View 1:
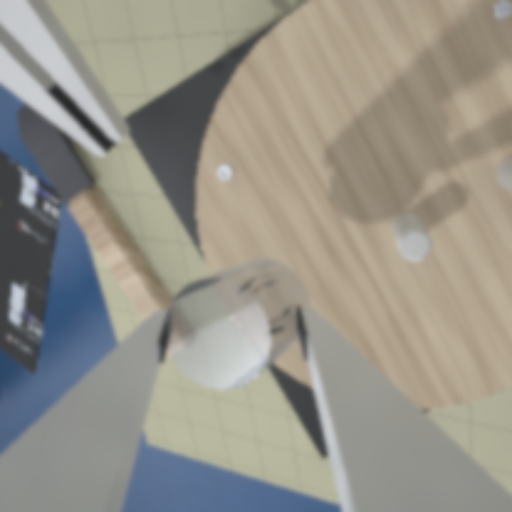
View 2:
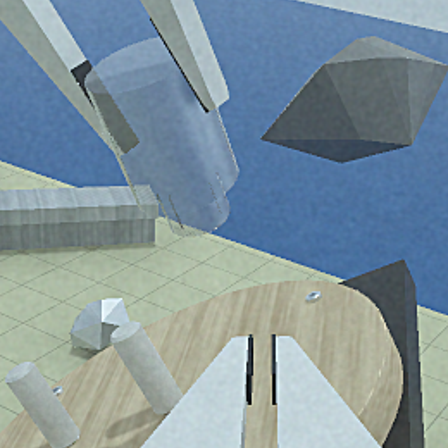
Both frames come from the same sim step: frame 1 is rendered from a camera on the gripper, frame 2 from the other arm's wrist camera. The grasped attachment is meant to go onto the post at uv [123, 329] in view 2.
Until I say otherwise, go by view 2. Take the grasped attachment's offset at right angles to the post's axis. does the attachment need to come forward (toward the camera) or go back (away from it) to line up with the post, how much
back, 21.6 mm

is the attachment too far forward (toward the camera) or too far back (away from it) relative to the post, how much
too far forward, 21.6 mm

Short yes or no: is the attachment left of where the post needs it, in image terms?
No

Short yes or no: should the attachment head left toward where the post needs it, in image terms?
Yes

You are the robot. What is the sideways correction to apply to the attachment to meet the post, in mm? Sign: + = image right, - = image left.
-26.7 mm

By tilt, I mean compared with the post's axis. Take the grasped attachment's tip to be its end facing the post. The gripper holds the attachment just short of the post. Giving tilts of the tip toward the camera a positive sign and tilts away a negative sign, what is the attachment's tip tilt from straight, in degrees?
-15°

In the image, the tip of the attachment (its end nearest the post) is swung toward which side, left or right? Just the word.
left

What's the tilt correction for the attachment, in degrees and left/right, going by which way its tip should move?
5° right

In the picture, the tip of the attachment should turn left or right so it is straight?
right
